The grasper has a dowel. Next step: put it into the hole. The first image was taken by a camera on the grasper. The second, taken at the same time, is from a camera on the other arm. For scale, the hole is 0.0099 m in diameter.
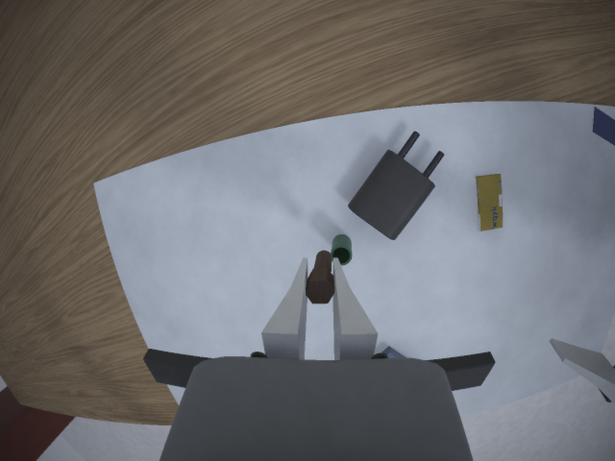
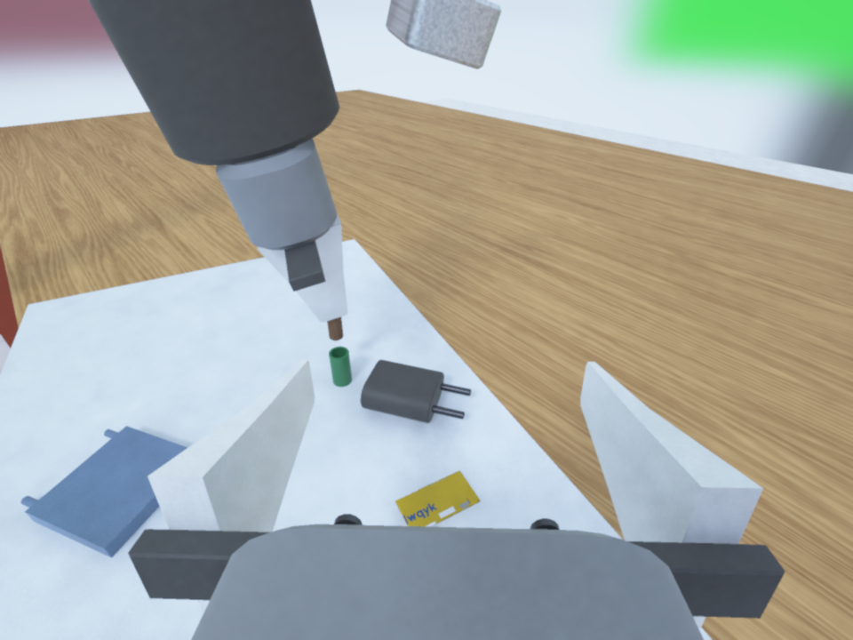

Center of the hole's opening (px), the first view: (341, 255)
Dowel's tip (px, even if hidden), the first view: (324, 257)
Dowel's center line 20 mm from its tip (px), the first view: (322, 270)
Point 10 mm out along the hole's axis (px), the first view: (340, 261)
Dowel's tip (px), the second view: (336, 336)
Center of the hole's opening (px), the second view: (338, 352)
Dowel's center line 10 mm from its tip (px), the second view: (334, 324)
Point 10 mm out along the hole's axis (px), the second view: (337, 340)
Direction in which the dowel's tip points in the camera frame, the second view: [-0.03, 0.80, 0.60]
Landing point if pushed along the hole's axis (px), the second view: (337, 343)
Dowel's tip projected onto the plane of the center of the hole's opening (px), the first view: (324, 254)
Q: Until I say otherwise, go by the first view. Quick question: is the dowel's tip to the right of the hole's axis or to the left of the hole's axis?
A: Left
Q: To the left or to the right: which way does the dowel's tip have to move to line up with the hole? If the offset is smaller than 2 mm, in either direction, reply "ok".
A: Right
